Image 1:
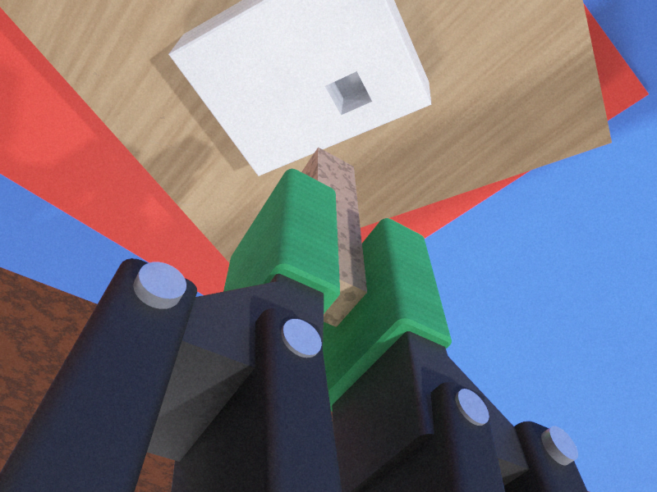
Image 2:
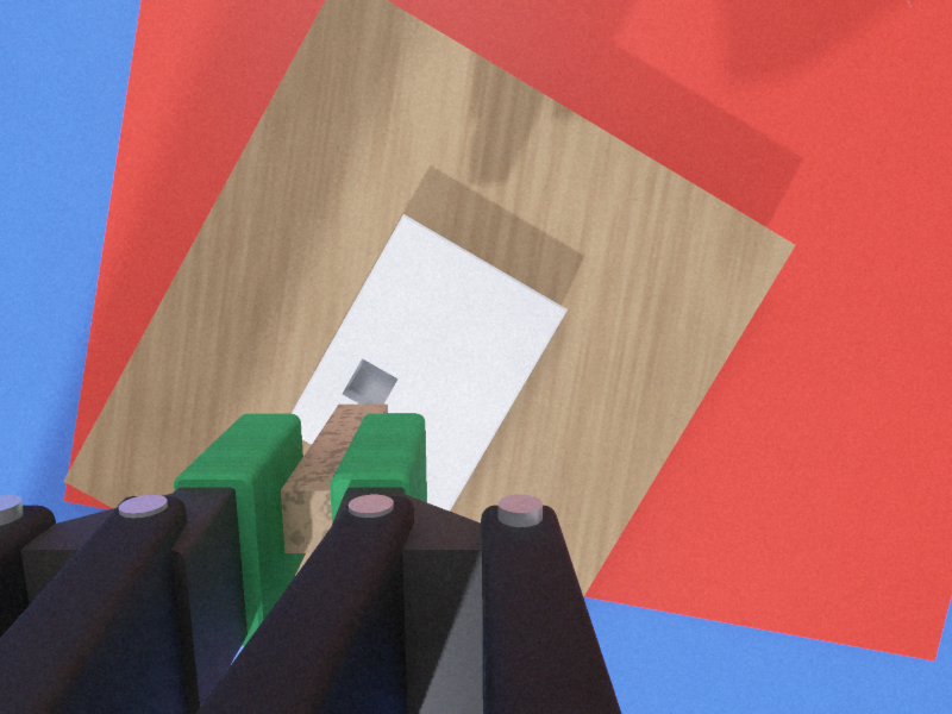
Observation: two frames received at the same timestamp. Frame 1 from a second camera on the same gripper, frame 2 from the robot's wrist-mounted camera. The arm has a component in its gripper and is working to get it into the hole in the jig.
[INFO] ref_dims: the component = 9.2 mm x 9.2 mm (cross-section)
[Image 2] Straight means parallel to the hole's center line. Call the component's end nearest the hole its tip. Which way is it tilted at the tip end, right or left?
right
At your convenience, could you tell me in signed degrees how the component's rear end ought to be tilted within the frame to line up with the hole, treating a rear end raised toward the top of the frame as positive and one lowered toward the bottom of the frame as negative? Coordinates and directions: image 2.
+8°
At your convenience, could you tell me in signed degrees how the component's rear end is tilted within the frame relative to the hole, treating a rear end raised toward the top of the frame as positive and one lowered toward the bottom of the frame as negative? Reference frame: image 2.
-8°
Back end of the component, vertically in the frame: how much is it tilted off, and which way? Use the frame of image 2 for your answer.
8°, down
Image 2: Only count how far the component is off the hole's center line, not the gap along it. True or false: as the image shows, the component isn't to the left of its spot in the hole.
True
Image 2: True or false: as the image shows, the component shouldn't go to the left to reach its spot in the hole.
False
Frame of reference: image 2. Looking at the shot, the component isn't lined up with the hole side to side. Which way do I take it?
Left
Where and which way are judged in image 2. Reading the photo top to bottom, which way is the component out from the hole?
Toward the bottom
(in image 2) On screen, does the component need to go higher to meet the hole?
Yes
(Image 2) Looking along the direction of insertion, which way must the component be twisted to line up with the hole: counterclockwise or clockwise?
clockwise
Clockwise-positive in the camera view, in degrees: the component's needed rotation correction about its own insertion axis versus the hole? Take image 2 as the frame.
30°
